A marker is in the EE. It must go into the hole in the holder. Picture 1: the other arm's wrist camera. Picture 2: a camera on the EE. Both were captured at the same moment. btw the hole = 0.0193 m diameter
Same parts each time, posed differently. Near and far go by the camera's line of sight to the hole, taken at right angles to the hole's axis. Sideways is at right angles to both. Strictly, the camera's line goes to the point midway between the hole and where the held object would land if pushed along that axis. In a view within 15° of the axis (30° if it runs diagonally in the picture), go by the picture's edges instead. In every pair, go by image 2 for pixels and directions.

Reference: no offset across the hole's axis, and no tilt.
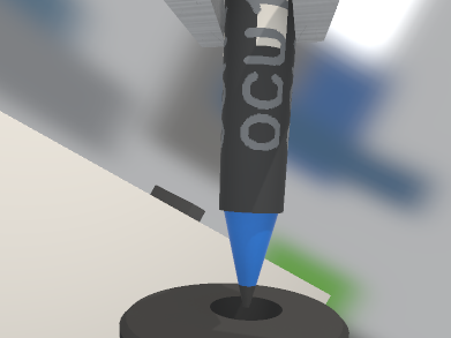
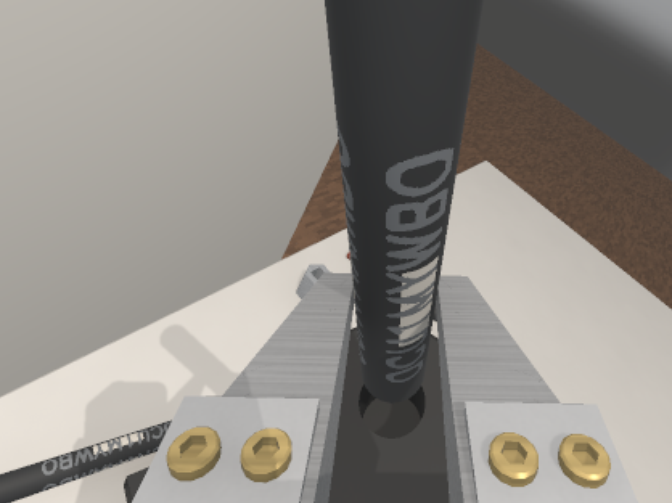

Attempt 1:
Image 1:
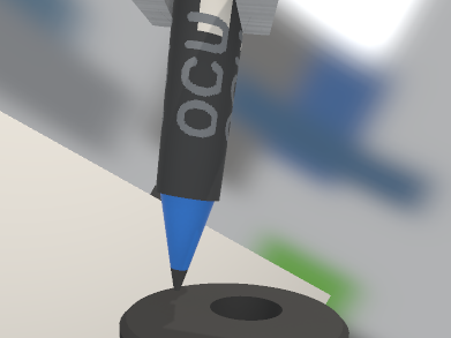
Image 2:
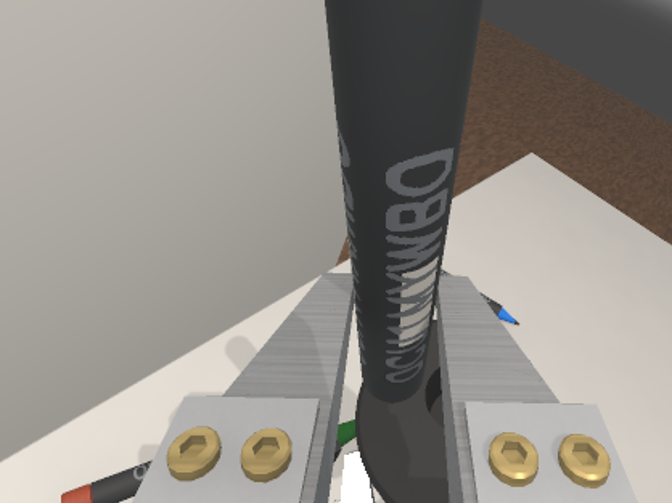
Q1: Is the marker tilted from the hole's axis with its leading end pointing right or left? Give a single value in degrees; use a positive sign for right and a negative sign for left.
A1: -7

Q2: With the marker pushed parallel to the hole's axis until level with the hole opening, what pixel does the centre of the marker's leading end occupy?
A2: (393, 404)

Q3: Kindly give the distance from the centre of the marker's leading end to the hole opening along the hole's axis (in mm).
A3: 3 mm

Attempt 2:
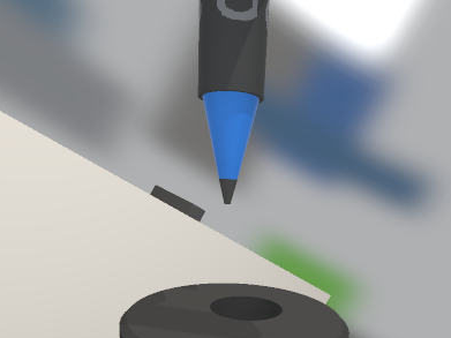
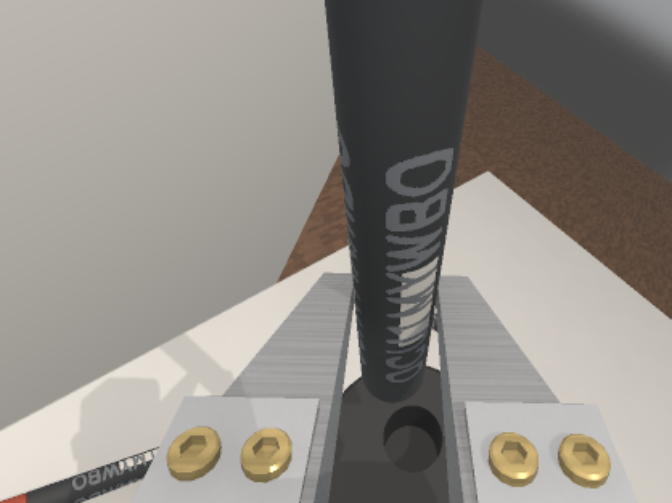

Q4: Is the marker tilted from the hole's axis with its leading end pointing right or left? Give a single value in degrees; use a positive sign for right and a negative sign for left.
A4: 0

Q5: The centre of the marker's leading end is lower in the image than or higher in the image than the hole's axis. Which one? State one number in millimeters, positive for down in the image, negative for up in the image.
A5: -3

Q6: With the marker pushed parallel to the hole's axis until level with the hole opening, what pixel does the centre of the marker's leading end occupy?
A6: (391, 426)

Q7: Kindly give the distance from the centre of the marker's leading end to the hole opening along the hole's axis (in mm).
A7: 26 mm

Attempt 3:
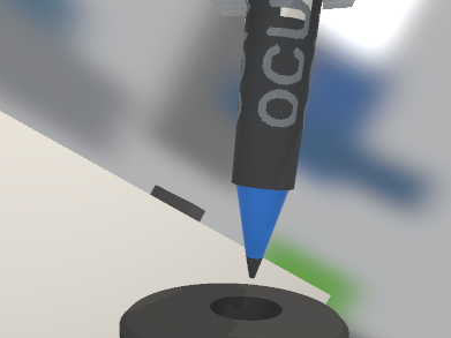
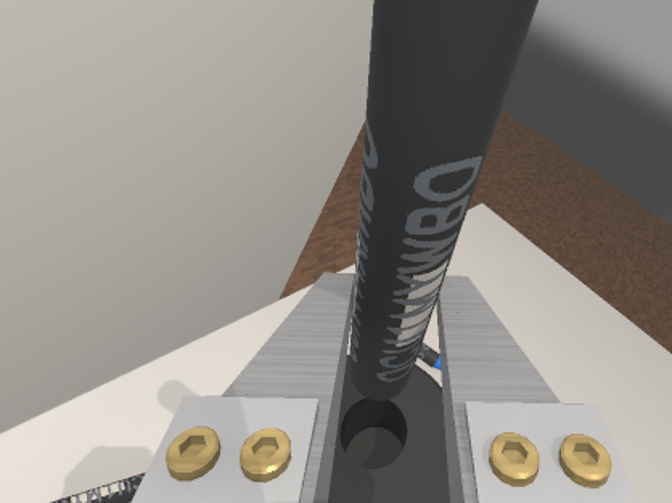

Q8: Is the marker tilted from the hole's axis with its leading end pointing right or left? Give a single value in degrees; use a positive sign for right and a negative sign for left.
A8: -4

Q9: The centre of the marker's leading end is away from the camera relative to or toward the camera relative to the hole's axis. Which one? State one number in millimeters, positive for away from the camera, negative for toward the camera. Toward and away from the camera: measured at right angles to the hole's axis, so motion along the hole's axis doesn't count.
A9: 6

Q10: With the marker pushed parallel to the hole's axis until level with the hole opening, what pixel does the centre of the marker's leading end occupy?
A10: (374, 407)

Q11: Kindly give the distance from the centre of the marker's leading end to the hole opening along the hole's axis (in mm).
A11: 7 mm

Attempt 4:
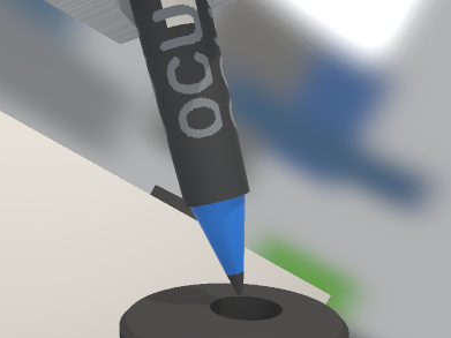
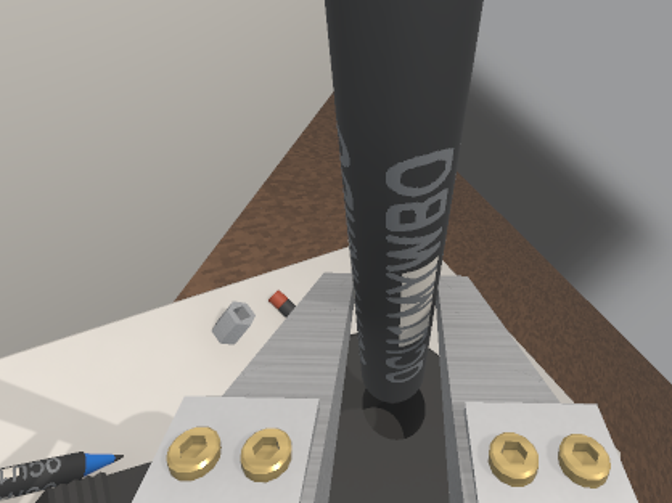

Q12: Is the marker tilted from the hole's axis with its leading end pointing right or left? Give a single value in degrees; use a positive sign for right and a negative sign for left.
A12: 8

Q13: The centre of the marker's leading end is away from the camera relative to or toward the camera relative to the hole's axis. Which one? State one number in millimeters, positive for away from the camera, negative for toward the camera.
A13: -1

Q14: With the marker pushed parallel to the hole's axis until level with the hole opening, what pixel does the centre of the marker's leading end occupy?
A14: (389, 406)

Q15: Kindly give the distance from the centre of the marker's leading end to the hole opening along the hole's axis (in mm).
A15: 4 mm

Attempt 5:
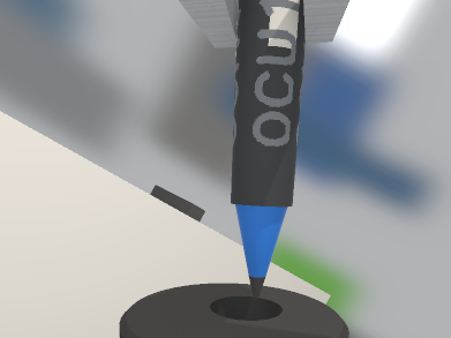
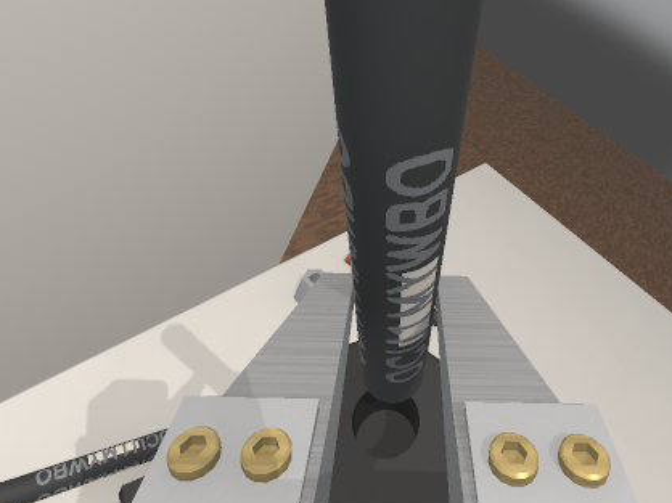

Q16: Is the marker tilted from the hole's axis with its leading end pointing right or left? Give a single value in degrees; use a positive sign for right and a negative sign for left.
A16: 0

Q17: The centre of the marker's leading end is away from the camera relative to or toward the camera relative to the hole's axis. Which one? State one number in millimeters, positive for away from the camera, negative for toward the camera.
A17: 5

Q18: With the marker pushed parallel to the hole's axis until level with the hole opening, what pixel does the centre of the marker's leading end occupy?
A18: (392, 402)

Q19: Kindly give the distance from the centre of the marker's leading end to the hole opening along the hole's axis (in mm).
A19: 2 mm
